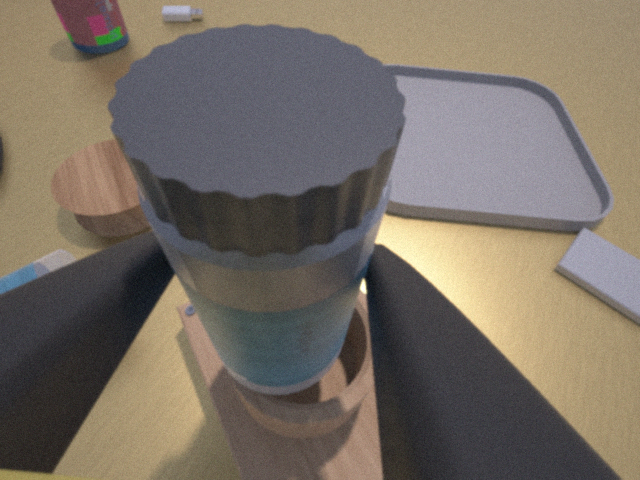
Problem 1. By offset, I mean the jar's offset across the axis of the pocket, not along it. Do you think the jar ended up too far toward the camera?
No
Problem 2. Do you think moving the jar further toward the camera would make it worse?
No
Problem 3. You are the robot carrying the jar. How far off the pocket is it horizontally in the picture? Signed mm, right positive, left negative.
-8.3 mm
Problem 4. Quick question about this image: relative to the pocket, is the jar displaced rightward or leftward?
It's displaced leftward.
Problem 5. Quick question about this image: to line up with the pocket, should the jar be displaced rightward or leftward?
It should be displaced rightward.
